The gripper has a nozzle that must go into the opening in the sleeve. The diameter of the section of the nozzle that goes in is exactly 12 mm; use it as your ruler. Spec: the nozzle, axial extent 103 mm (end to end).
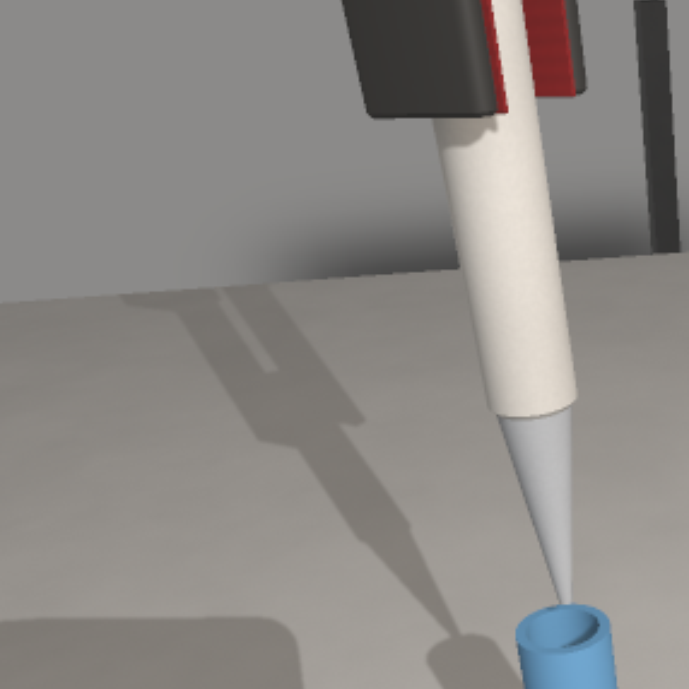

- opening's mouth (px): [562, 628]
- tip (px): [566, 601]
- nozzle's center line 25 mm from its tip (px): [544, 469]
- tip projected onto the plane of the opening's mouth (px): [569, 627]
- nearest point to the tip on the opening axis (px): [558, 602]

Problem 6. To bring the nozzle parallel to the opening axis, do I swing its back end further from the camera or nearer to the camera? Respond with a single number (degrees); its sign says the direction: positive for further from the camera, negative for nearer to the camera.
1

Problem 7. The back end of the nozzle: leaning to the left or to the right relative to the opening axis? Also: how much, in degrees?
1 deg left
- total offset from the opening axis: 1.2 mm
